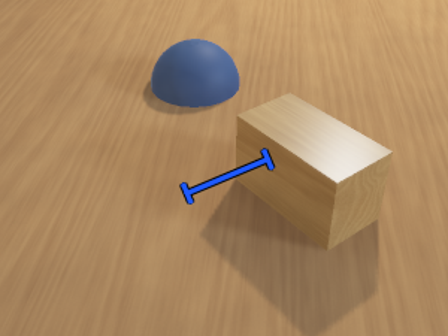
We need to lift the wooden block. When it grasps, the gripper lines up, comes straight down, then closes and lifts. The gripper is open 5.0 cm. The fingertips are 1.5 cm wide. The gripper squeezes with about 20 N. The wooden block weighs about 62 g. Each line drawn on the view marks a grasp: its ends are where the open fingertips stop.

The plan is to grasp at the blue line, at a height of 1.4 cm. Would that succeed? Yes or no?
No
